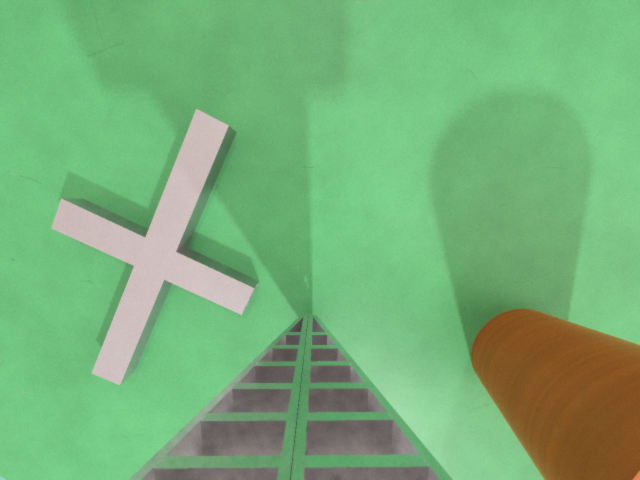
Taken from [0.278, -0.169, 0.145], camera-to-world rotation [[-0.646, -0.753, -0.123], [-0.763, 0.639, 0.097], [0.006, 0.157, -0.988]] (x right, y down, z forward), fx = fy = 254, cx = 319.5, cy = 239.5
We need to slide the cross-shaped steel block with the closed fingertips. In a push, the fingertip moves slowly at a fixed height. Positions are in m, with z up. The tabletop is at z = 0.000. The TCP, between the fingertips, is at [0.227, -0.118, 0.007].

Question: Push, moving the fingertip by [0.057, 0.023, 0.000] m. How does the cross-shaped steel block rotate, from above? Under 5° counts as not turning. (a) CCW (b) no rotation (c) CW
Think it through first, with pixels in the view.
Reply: The push goes from [308, 324] to [211, 278].
In the view, it goes mostly left.
The center of mass is at [161, 256].
The push's line passes through the center of mass.
Pushing left, through the center of mass, slides it with almost no turn.
Answer: b

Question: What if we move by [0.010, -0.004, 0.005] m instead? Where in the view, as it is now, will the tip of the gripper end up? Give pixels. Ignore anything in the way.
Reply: [302, 312]
